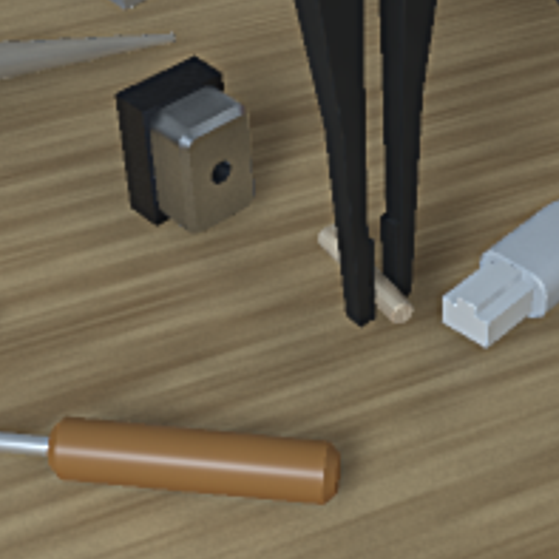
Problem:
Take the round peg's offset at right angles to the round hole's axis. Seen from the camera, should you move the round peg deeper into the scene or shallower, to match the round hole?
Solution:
Shallower

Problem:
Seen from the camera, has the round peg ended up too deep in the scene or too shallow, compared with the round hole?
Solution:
Too deep

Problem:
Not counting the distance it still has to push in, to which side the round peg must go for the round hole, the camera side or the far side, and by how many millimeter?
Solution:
To the camera side, 1.6 mm.

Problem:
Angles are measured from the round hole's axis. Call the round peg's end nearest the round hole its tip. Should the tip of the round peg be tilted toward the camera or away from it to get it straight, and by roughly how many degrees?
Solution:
Toward the camera, 7°

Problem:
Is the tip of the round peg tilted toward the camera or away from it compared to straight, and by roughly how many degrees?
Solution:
Away from the camera, 7°

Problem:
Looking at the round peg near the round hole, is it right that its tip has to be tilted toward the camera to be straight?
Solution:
Yes

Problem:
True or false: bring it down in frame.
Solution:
True

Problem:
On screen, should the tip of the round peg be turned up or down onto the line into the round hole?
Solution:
down
